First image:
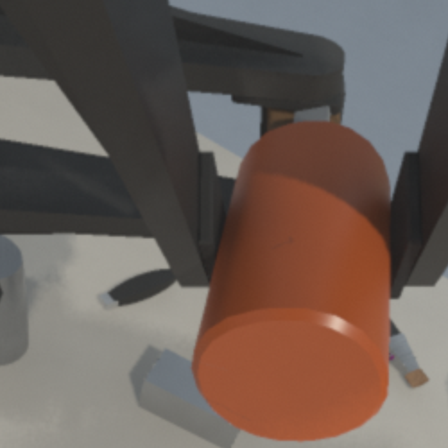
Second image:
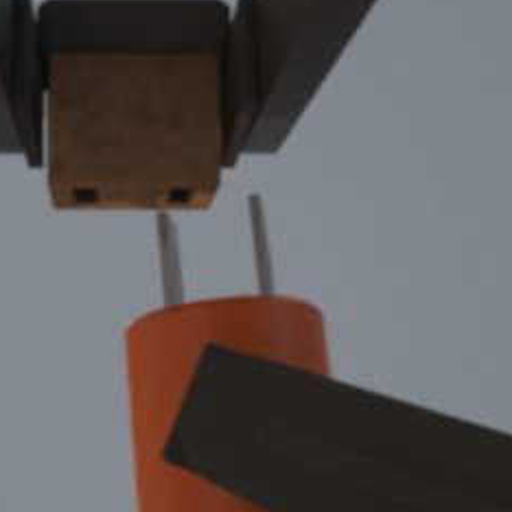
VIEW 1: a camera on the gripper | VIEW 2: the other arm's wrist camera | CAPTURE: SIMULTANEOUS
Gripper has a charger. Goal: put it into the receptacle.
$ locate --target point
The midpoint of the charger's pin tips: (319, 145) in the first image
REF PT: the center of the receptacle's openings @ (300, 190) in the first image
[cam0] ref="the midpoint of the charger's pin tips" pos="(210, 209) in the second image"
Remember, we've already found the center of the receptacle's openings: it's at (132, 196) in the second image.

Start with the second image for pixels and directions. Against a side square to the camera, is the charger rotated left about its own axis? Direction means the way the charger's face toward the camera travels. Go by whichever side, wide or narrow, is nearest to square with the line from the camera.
yes

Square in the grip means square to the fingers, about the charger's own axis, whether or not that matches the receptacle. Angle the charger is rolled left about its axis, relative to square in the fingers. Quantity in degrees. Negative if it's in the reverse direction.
13

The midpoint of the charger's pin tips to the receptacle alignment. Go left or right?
left

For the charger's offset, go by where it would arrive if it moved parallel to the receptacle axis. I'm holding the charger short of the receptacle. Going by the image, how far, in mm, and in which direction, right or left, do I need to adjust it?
11 mm, left

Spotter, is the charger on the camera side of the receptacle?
No

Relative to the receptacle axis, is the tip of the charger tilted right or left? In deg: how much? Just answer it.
left, 5°

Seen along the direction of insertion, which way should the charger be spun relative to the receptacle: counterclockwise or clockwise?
It should be spun clockwise.

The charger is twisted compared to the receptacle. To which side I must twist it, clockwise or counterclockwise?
Clockwise

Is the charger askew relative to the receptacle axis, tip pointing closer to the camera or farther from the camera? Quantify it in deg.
farther, 6°

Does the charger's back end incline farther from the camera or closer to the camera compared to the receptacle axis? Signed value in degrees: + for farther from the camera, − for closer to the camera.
-6

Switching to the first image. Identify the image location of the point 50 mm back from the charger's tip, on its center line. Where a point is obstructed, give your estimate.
(297, 327)

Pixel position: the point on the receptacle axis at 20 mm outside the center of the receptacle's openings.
(302, 258)

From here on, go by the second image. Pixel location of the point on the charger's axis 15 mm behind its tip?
(221, 314)

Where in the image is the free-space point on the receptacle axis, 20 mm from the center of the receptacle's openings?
(133, 343)

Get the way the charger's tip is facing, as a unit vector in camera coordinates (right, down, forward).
[-0.07, -0.98, 0.21]

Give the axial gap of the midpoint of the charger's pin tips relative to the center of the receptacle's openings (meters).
0.001 m

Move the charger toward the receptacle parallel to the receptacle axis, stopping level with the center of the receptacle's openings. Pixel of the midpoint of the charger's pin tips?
(210, 202)

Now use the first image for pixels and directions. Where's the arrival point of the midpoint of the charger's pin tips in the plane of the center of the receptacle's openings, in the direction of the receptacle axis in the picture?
(319, 142)
